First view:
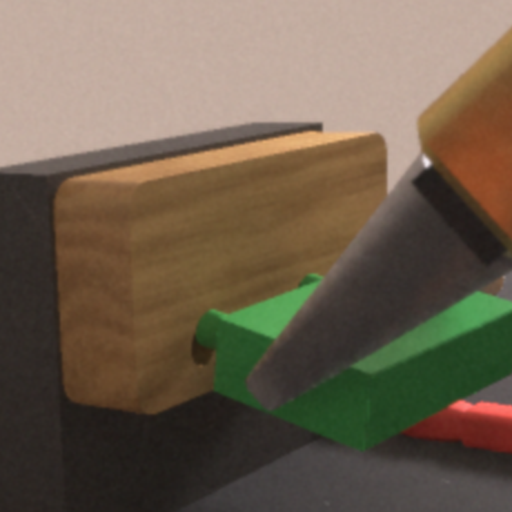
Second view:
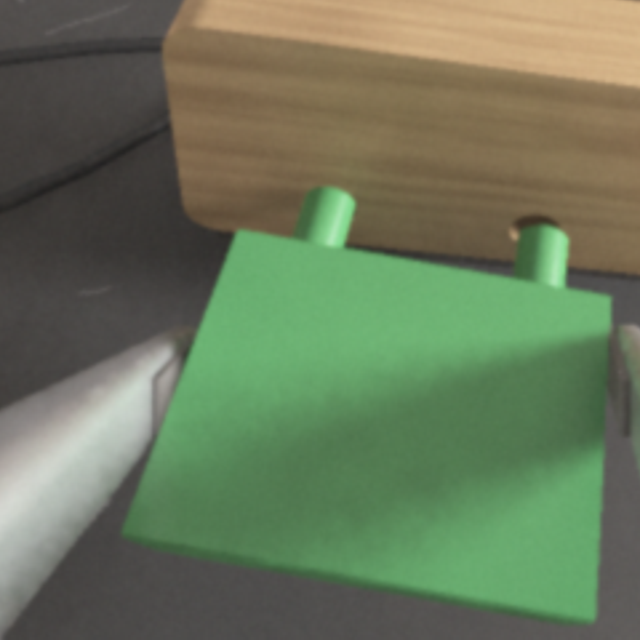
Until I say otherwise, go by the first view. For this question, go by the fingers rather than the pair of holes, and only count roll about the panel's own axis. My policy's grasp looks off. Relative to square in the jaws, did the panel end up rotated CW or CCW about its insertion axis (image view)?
CW

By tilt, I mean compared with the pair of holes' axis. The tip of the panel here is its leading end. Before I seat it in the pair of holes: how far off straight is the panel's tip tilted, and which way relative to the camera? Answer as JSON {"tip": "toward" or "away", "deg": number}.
{"tip": "away", "deg": 3}

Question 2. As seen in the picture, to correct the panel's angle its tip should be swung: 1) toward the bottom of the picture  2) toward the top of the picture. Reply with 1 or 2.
1

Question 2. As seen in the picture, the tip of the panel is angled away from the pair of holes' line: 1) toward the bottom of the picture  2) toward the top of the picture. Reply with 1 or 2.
2

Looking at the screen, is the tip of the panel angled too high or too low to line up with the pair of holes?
Too high

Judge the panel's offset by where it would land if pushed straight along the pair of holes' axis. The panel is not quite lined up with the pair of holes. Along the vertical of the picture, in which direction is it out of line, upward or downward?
Upward

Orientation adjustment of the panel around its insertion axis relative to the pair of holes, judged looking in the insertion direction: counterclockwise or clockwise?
clockwise

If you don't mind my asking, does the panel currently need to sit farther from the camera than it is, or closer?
farther
